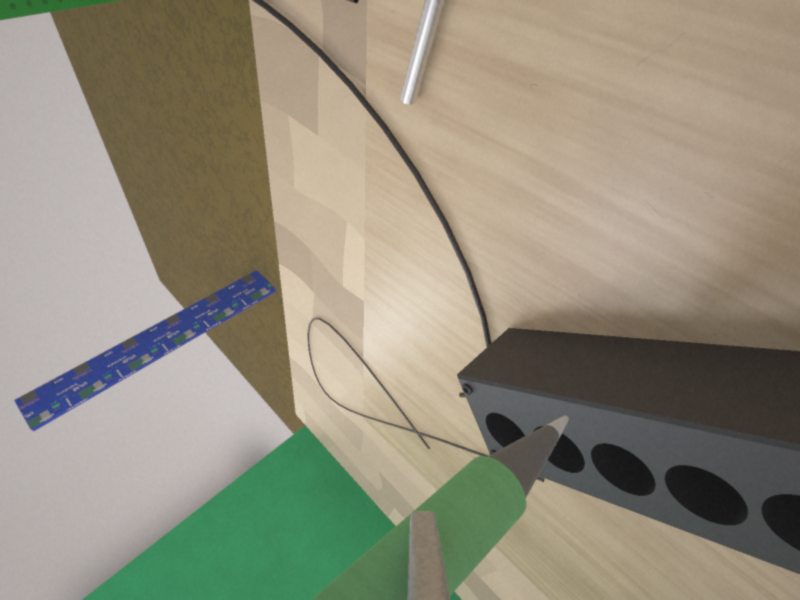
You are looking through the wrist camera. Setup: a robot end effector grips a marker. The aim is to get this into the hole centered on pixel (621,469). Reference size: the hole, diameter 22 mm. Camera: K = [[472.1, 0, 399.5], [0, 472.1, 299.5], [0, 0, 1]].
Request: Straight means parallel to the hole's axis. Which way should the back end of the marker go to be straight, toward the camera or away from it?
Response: Away from the camera, by 13°.
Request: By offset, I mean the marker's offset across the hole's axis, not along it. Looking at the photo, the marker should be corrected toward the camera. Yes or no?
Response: No
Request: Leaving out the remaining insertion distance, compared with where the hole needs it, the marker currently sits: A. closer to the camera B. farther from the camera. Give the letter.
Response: A
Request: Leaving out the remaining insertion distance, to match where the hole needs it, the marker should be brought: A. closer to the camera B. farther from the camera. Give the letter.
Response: B
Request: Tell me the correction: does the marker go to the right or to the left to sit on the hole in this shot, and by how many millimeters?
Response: To the right, 22 millimeters
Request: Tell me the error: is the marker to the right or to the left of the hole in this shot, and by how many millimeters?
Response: To the left, 22 millimeters
